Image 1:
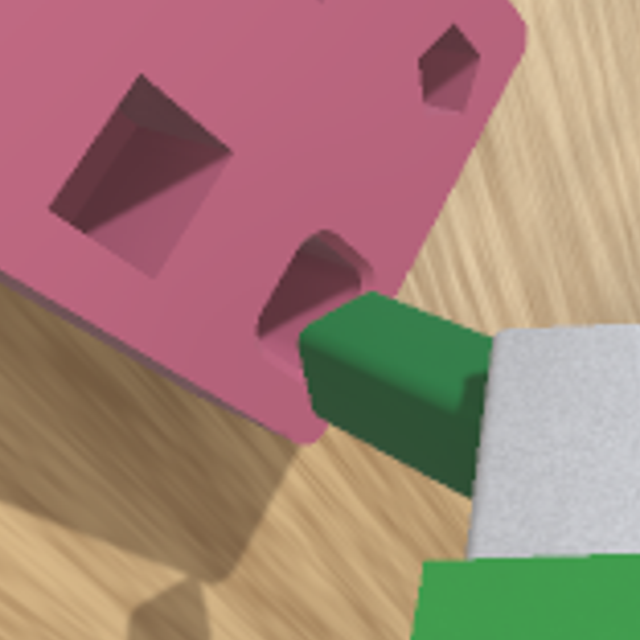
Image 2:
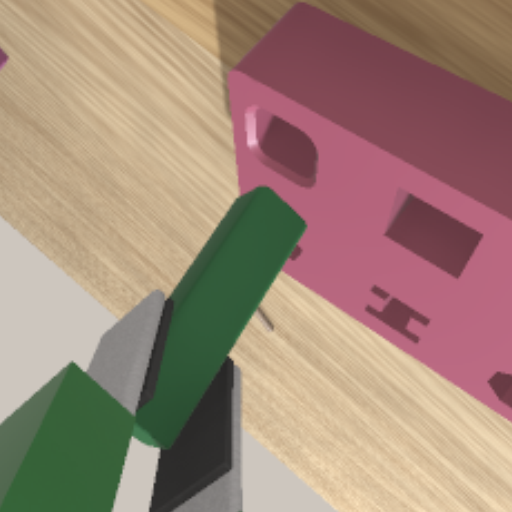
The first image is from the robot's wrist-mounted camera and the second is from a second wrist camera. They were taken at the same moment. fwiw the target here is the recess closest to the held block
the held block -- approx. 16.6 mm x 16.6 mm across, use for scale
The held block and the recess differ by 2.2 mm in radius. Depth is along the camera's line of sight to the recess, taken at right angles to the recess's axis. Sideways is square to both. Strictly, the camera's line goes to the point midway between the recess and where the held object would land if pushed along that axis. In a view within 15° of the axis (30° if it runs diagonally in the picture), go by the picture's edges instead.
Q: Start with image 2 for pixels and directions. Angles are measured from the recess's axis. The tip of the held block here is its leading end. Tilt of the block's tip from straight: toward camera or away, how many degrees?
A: Away, 7°

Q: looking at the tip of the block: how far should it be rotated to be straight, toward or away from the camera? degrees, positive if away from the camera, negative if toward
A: -7°

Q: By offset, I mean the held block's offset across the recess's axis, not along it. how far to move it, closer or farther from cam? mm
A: farther, 12.6 mm

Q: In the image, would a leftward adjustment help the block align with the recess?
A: Yes

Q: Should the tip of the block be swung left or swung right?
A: It should be swung right.

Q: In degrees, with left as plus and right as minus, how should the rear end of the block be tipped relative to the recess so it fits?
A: +7°

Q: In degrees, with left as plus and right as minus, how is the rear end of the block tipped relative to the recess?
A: -7°
